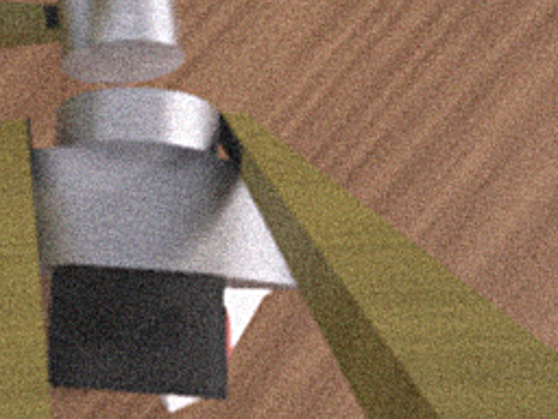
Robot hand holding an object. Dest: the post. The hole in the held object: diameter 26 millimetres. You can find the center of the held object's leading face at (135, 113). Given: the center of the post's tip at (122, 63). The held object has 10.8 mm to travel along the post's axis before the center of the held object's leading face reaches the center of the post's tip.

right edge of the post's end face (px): (184, 57)
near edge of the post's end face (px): (119, 40)
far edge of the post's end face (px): (124, 83)
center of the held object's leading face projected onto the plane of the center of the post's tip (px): (131, 60)

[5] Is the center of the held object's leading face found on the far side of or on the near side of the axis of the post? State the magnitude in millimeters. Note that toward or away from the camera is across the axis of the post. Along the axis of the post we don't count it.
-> near side, 1.0 mm

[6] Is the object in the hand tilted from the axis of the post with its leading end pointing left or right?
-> right
